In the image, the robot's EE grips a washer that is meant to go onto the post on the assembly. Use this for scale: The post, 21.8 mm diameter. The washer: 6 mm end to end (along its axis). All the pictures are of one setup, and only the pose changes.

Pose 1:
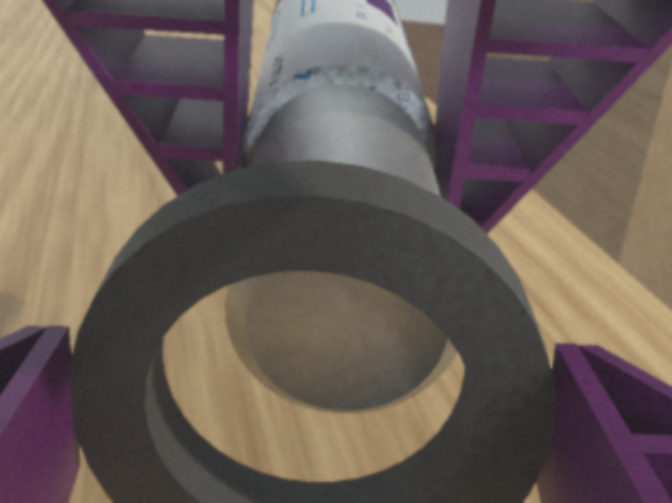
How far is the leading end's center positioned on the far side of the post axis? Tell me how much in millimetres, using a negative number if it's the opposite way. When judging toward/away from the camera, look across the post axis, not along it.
1
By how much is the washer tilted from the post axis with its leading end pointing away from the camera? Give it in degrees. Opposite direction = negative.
0
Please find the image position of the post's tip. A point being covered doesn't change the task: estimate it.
(346, 327)
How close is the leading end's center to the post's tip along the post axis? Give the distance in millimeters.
4 mm

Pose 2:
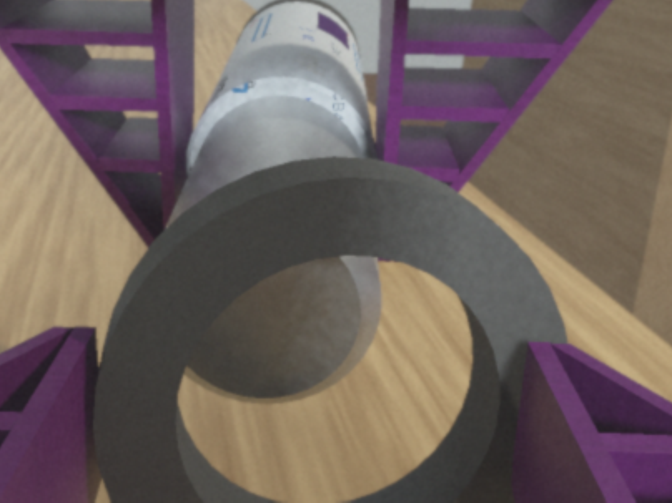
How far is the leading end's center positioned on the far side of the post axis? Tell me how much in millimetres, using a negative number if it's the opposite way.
2
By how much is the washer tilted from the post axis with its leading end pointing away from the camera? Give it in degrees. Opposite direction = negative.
5
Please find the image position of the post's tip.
(261, 312)
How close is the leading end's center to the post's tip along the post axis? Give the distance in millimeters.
6 mm

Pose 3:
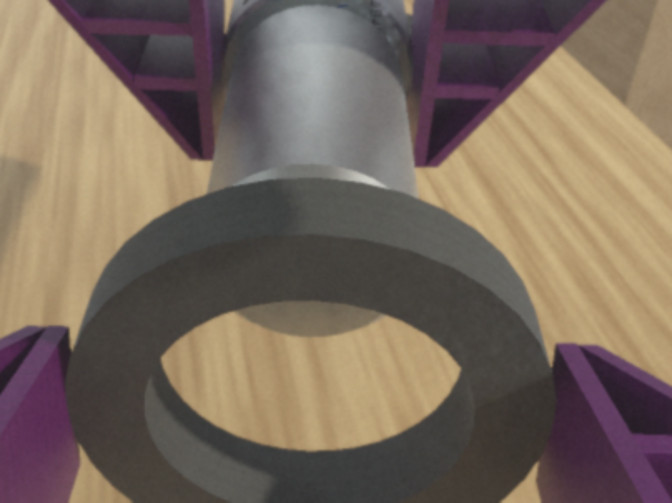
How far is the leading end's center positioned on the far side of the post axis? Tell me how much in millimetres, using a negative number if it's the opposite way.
0
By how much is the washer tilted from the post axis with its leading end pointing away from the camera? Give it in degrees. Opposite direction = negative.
0
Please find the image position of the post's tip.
(310, 270)
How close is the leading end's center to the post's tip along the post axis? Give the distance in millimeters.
10 mm

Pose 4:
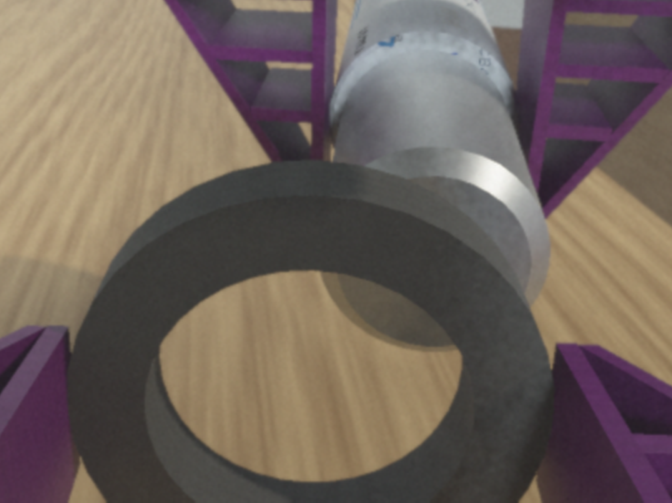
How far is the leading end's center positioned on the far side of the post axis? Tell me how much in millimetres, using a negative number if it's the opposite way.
4
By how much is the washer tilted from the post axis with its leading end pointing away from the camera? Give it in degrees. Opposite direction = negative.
0
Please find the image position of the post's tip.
(432, 264)
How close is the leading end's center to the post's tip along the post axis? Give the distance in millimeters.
10 mm

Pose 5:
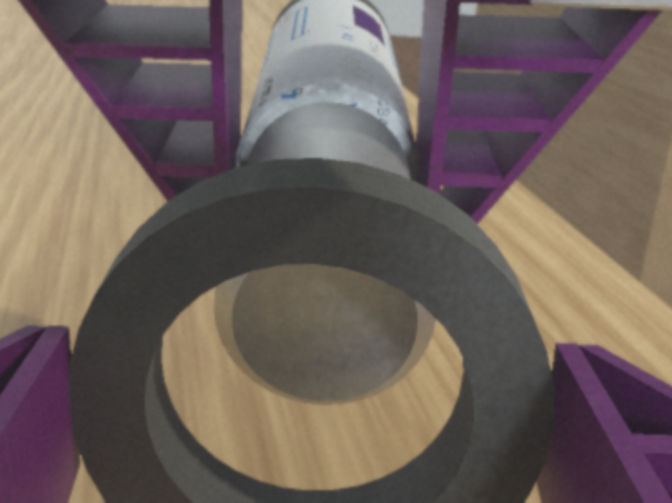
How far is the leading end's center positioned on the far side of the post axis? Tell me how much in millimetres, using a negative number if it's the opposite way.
-2
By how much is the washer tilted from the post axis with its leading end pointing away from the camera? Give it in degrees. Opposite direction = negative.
2
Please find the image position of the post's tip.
(324, 323)
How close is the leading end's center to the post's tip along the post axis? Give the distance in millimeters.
10 mm

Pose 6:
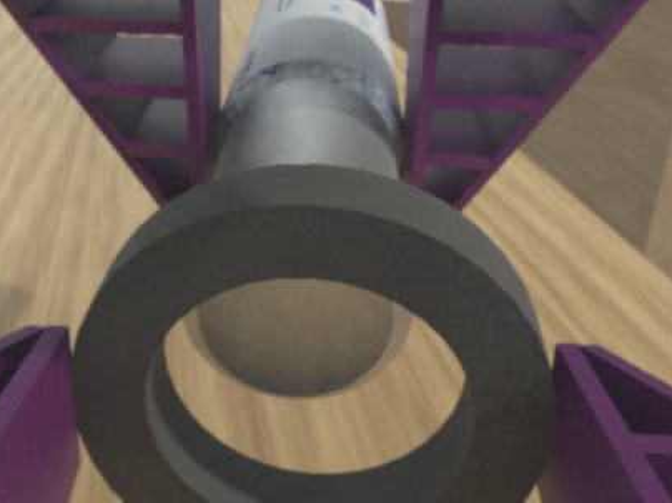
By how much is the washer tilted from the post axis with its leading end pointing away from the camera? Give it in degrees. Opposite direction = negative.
-3
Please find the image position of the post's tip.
(294, 316)
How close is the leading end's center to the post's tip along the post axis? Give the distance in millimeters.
6 mm

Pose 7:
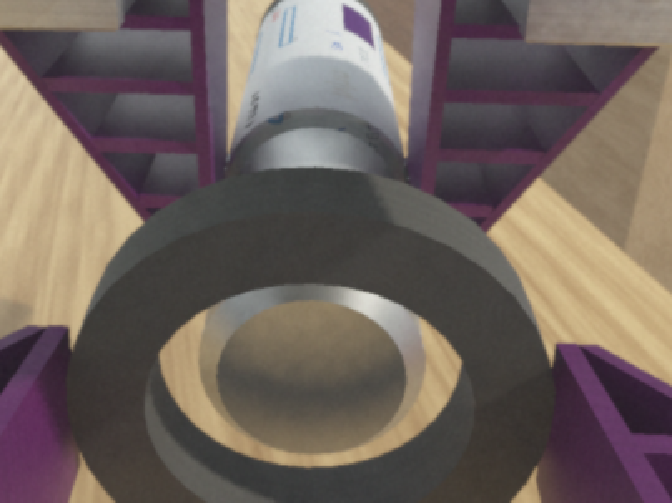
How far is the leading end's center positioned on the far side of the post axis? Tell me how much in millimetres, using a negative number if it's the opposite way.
-7
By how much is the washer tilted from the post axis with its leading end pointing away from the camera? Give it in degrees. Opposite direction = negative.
-4
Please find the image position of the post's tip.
(311, 380)
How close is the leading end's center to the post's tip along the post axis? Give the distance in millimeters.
6 mm

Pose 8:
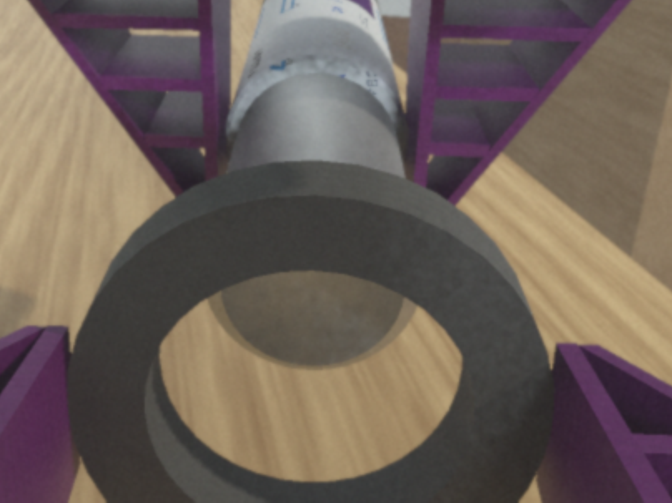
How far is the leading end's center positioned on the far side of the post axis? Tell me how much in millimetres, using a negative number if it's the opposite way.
0
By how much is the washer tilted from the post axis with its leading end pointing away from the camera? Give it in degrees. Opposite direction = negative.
0
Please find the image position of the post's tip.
(312, 288)
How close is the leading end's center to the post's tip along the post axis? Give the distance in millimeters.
11 mm
